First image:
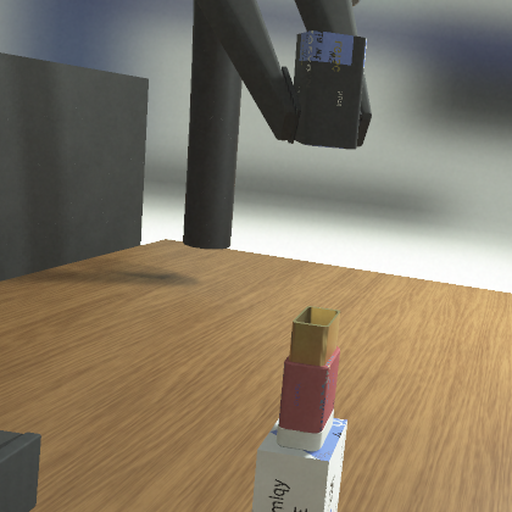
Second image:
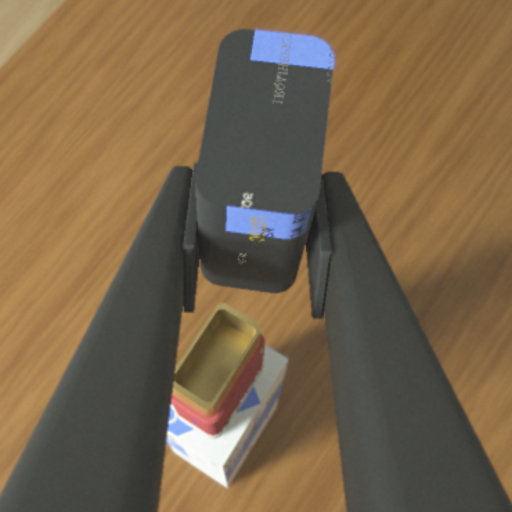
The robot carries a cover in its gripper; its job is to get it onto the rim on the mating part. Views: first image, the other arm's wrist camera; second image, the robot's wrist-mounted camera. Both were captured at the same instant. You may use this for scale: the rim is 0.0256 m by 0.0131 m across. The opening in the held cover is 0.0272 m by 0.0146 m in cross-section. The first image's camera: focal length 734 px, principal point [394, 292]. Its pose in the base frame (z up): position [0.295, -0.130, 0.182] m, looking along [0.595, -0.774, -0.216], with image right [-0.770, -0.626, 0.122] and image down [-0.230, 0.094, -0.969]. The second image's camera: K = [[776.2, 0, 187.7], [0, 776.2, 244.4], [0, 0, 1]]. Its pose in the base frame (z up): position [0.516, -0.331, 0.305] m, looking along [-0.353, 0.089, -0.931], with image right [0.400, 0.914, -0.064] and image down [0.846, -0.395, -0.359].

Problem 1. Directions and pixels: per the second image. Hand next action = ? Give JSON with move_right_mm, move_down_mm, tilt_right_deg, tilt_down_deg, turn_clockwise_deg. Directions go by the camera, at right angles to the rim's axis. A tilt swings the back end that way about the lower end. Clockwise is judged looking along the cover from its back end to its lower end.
{"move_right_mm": -9.7, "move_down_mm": 11.7, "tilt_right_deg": -2, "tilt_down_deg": 2, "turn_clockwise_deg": 24}

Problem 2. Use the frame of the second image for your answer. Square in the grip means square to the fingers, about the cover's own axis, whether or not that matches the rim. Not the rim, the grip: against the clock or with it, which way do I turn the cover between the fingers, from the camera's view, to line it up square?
against

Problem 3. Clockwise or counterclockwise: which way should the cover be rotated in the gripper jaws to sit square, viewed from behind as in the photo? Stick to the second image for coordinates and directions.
Counterclockwise
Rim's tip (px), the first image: [317, 316]
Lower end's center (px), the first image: [321, 143]
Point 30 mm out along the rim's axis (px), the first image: [325, 234]
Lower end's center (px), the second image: [256, 214]
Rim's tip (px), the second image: [215, 354]
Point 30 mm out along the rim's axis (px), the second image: [210, 323]
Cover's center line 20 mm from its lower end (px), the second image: [262, 161]
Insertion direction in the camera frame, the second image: [0.06, 0.36, 0.93]
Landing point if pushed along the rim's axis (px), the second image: [252, 309]
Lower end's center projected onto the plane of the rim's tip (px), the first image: [303, 325]

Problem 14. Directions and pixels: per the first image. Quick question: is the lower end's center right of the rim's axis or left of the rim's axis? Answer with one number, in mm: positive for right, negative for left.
-4
